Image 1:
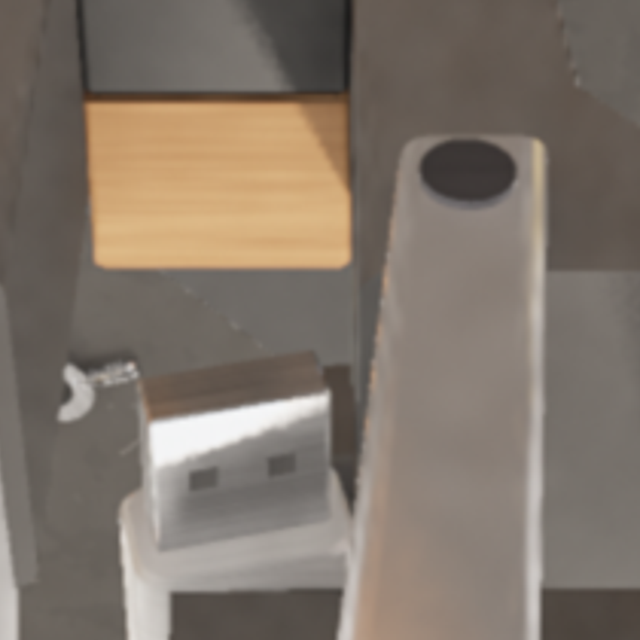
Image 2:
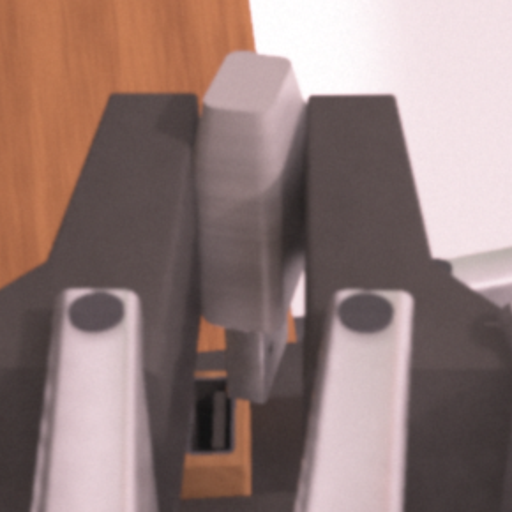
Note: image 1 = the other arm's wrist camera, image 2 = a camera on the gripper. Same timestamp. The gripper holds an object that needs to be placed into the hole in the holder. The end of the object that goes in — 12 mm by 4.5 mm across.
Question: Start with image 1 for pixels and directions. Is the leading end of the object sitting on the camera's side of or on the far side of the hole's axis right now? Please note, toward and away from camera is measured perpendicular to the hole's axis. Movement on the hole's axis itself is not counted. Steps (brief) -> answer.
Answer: Image 1: tip at (233, 384), hole at (224, 227)
Image 2: tip at (258, 367), hole at (211, 414)
Let g be the gap along the axis, d the offset away from image 1's camera, and s the offset to the right in image 1
s ≈ 0.2 mm
In image 1 it looks 10.2 mm out along the axis: 0.78 g - 0.63 d = 10.2
In image 2 it looks 5.9 mm across the axis (right is positive): -0.99 d - 0.13 s = 5.9
Solving: g = 8.2 mm, d = -6.0 mm
So: camera's side

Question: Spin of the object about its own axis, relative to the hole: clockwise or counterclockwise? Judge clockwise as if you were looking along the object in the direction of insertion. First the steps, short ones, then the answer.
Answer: Across its tip, its midline runs from (142, 400) to (322, 369)
Matched to the hole, that would run from (141, 384) to (325, 384)
So it's rolled about 14° clockwise
So: clockwise

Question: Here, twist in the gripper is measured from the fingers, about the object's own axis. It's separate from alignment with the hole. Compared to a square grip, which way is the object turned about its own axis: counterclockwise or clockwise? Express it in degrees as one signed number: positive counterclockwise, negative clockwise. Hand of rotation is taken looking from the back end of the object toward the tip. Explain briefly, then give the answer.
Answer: Across its tip, its midline runs from (142, 400) to (322, 369)
Square in the fingers, that would run from (140, 386) to (325, 382)
So it's rolled about 12° clockwise
So: -12
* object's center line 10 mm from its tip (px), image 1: (236, 494)
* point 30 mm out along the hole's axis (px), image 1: (235, 549)
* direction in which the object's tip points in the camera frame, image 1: [0.00, -0.83, -0.55]
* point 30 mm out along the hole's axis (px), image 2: (198, 217)
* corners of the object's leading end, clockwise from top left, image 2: (252, 331), (288, 337), (264, 405), (226, 399)
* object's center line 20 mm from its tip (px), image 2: (254, 232)
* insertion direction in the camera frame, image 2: [0.00, 0.79, 0.61]
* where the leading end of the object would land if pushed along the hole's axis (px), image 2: (260, 416)
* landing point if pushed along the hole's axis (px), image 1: (230, 286)
